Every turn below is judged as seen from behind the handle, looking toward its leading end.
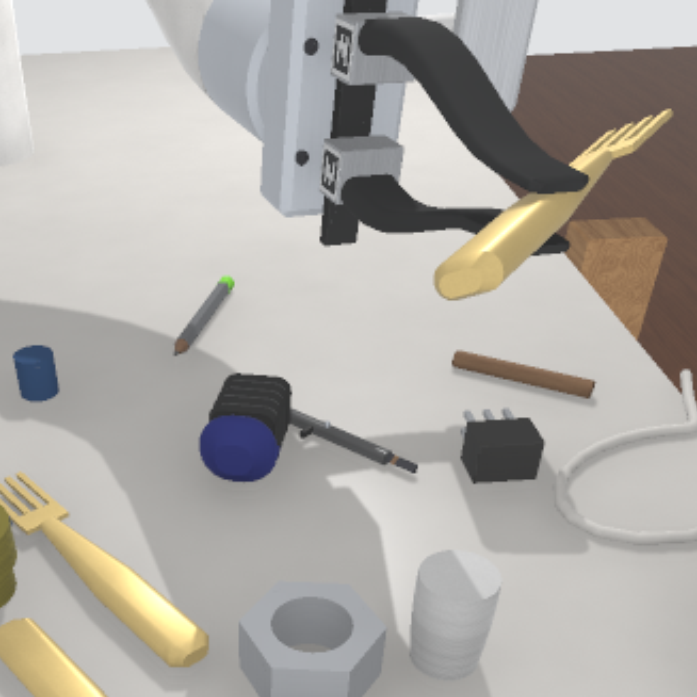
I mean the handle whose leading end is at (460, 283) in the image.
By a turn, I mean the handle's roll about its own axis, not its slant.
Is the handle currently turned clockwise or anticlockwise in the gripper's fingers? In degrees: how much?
Clockwise, 29°
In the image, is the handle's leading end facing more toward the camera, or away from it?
Toward
